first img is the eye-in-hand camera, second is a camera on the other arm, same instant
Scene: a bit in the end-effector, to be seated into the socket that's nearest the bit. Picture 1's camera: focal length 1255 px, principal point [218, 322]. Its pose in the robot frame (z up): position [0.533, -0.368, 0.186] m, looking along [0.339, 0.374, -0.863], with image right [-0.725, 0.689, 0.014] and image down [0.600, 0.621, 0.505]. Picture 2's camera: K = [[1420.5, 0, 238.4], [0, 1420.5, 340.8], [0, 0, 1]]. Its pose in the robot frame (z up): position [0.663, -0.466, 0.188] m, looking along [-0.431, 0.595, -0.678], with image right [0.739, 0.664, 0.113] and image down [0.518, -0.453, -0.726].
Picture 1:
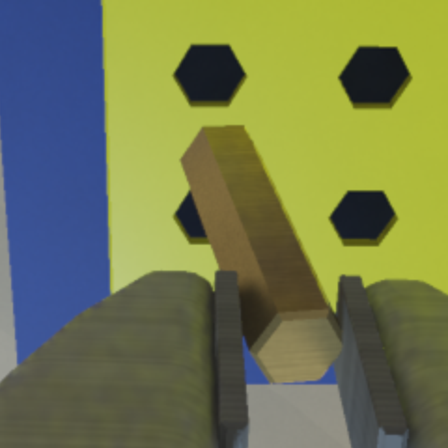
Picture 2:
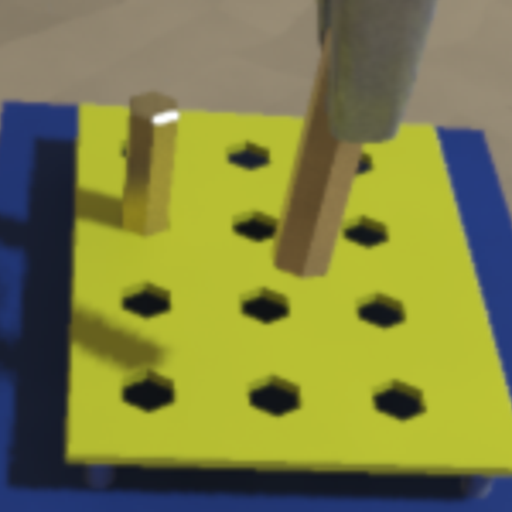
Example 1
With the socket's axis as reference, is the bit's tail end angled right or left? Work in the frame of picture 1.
Right
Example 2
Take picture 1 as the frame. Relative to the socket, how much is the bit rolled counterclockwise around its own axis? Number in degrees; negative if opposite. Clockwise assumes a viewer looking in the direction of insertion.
-1.8
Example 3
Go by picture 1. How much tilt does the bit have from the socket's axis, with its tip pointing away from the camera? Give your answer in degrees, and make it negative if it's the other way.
-7.0
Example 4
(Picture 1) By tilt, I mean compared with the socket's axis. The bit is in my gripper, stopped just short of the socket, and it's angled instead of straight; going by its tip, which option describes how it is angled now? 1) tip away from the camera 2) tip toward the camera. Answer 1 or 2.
2
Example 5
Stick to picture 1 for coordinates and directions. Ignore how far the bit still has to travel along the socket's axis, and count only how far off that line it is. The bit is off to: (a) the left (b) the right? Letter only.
b
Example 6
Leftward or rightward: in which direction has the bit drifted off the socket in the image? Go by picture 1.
Rightward
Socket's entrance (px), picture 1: [209, 76]
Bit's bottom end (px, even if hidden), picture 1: [219, 155]
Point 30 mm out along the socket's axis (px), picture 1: [212, 164]
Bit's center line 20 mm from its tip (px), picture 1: [258, 249]
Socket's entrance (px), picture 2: [274, 395]
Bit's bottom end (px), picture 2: [297, 265]
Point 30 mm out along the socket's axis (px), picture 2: [300, 256]
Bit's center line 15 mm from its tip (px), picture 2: [321, 178]
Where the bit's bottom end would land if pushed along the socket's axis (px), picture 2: [274, 391]
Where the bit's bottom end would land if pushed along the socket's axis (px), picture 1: [216, 76]
